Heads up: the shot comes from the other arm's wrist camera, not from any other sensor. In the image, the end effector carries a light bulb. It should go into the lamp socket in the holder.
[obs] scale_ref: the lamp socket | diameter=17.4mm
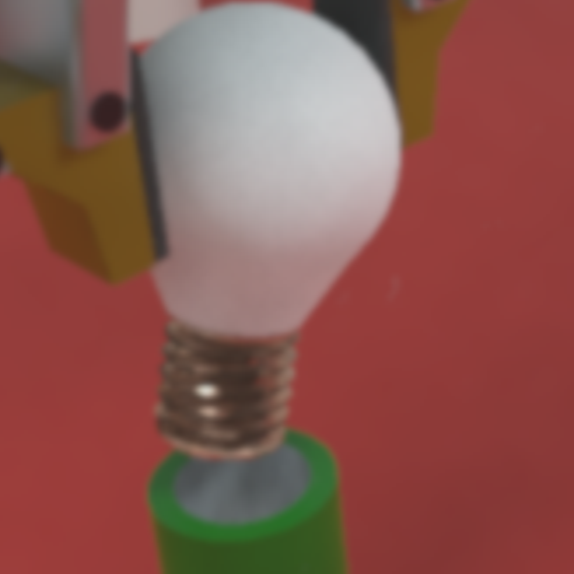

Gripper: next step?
Swing the light bulb's back end 14° left and 10° to the near side, pivoting on its leading end. Move the light bulb 2 mm right and 4 mm to the near side. Then slide it straight in.
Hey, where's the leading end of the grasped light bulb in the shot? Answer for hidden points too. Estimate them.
(218, 435)
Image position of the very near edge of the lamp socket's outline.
(248, 521)
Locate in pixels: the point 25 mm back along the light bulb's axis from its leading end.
(242, 249)
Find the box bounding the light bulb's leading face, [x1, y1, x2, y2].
[157, 410, 278, 460]
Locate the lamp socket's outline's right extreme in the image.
(310, 469)
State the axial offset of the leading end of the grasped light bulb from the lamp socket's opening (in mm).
5
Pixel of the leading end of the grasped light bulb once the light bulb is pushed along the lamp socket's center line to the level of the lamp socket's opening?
(222, 463)
